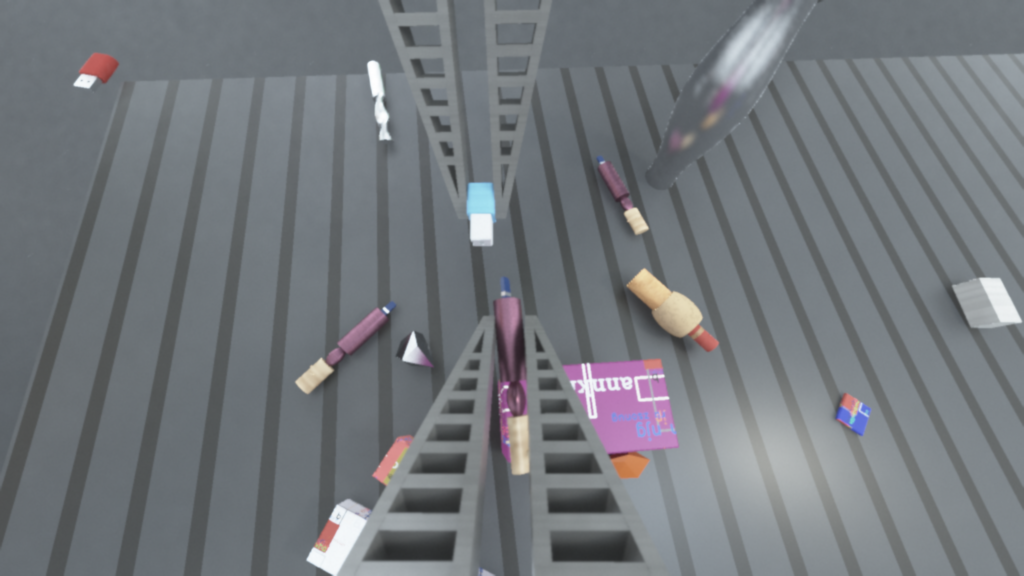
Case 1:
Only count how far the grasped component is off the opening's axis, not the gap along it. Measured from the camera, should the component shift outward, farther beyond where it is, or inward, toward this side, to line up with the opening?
Outward

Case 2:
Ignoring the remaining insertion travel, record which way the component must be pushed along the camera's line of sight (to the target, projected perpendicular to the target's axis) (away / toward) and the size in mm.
Away, 4.3 mm

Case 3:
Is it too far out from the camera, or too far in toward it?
Too far in toward the camera, 4.3 mm.

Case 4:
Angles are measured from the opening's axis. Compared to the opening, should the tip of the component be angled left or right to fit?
Right.

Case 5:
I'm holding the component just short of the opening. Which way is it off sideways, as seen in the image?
Right.

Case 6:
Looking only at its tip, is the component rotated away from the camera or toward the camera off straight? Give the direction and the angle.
Away from the camera, 7°
